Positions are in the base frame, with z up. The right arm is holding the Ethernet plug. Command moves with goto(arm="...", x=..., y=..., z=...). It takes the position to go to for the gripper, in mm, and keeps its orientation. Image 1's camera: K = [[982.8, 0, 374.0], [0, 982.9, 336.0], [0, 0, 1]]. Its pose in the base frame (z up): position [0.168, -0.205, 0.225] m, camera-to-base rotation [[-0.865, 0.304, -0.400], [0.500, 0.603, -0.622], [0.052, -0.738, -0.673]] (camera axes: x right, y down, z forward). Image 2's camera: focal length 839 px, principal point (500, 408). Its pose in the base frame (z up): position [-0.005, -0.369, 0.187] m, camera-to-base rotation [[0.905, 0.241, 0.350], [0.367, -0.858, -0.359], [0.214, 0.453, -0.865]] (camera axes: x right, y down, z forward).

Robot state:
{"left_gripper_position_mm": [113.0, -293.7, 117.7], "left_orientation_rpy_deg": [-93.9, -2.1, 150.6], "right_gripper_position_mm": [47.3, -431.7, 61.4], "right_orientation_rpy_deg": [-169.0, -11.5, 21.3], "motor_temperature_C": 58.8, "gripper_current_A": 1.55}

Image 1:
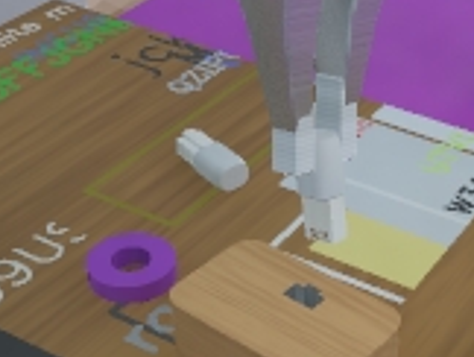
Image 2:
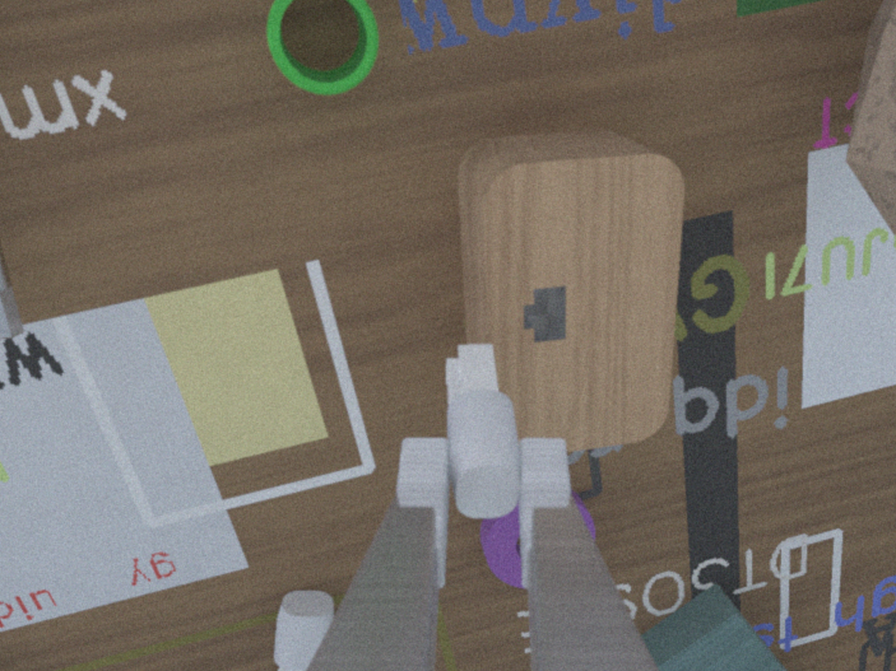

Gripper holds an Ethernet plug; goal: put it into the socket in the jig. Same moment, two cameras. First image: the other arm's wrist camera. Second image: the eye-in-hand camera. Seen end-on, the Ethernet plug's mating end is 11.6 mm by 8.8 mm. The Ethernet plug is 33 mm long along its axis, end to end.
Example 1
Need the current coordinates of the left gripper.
[113.0, -293.7, 117.7]
